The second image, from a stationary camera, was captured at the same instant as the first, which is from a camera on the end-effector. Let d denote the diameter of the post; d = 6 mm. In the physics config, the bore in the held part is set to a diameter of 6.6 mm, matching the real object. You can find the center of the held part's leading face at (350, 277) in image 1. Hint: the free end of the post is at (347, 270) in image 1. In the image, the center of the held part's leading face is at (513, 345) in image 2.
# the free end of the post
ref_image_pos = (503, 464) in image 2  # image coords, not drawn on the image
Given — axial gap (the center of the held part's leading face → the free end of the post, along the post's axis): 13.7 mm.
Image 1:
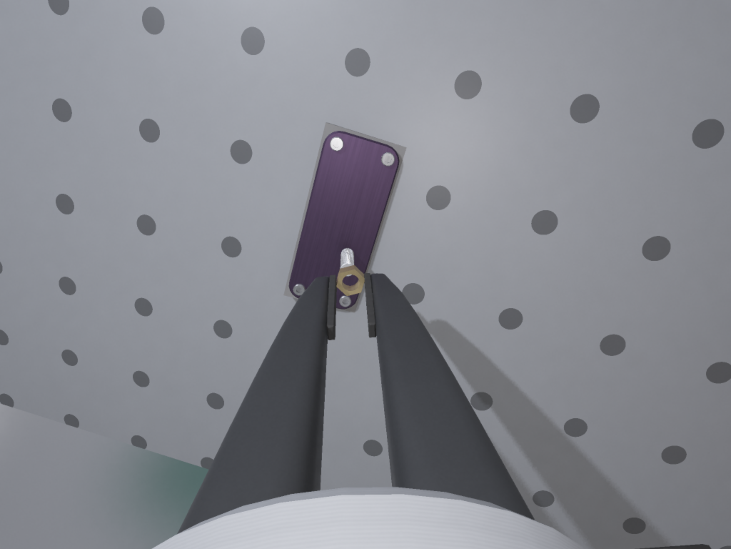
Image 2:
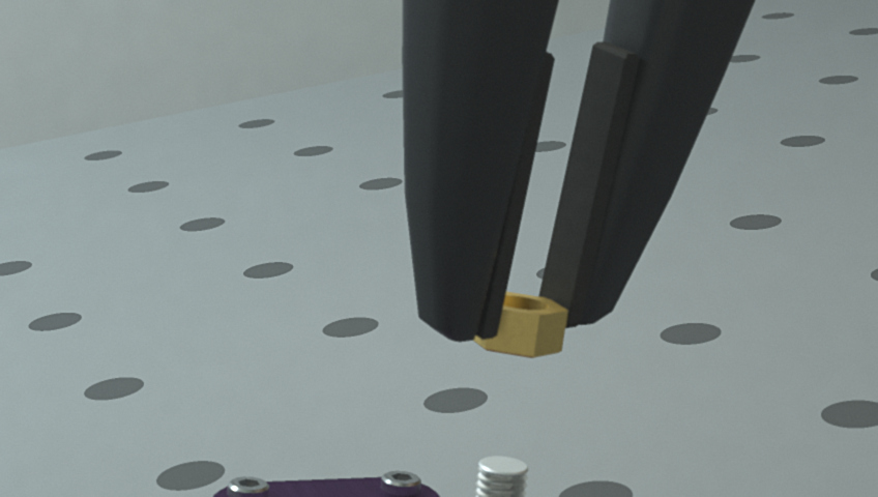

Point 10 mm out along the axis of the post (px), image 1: (347, 278)
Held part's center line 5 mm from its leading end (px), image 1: (350, 282)
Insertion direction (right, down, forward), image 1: [-0.04, -0.36, 0.93]
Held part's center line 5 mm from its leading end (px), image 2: (520, 303)
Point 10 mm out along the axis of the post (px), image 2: (512, 381)
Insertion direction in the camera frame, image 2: [-0.10, 0.97, 0.22]
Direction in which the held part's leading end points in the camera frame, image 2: [-0.13, 0.97, 0.19]
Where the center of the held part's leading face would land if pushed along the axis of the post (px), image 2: (501, 457)
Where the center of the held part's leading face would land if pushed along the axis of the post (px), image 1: (350, 265)
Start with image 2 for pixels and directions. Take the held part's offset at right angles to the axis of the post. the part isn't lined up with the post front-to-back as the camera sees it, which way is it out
back, away from the camera
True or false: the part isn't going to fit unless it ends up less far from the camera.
True
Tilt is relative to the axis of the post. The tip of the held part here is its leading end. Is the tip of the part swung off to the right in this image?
No.
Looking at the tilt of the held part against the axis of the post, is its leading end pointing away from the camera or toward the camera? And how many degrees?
Toward, 2°
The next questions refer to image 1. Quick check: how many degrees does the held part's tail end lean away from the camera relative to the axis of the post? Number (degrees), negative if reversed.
0
